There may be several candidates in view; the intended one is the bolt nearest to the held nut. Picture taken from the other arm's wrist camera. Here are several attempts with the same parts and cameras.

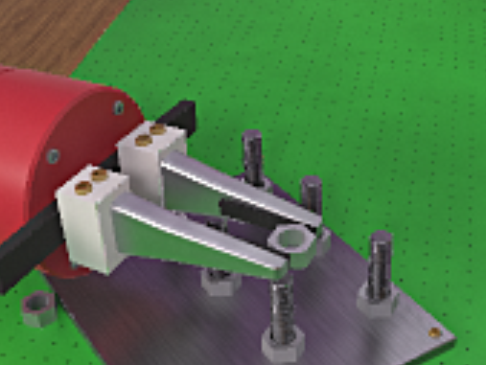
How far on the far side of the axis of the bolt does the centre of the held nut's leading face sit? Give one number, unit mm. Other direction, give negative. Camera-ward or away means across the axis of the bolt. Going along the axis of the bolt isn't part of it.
-2

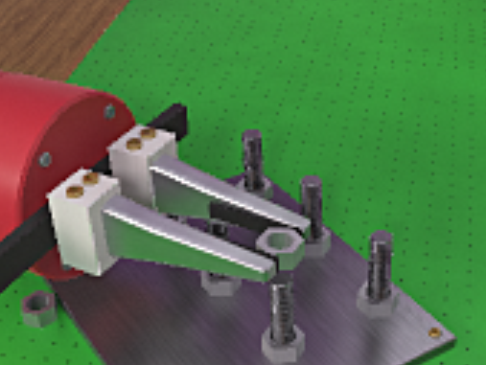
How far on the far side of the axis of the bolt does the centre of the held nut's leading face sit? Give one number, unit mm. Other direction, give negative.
0

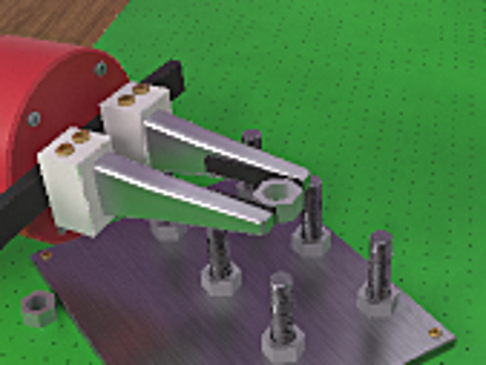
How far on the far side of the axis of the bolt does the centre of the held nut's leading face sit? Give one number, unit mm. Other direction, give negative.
0

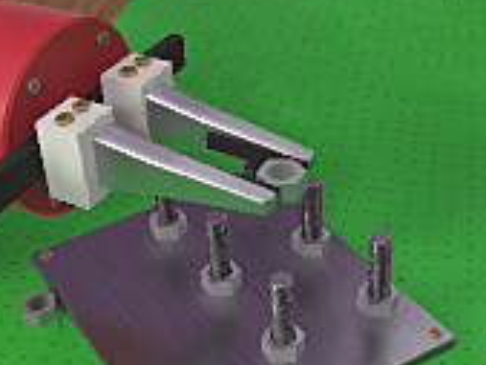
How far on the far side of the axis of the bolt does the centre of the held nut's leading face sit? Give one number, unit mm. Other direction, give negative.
-1

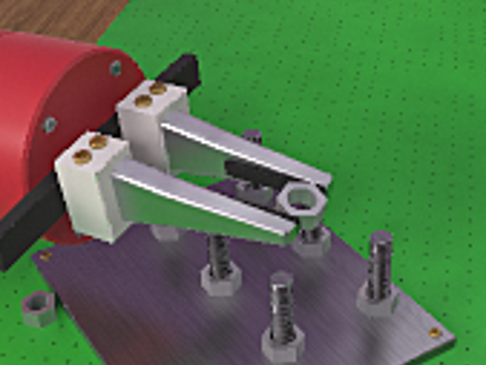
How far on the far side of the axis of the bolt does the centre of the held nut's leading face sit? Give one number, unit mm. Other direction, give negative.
-3

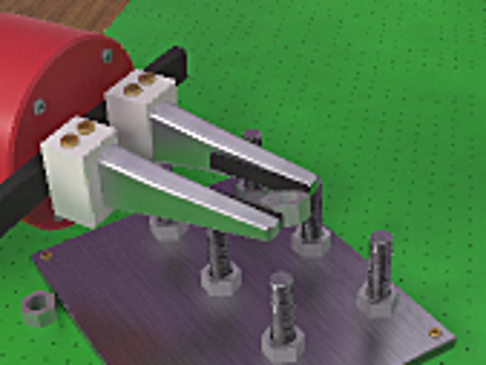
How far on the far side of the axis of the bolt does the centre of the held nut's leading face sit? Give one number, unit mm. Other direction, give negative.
-3

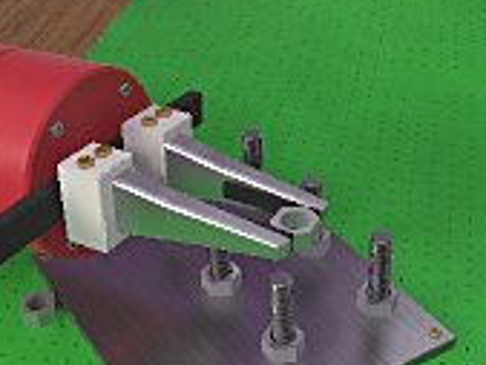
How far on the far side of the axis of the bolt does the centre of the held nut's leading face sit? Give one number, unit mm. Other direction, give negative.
-3

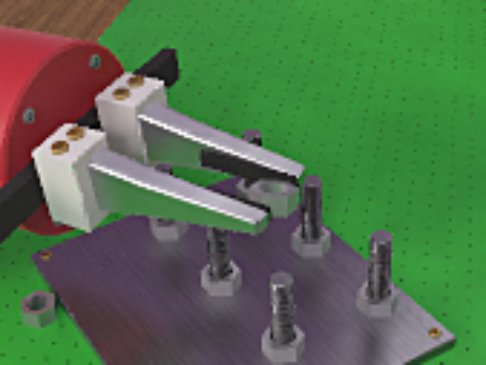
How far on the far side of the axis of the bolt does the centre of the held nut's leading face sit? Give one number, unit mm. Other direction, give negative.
+1
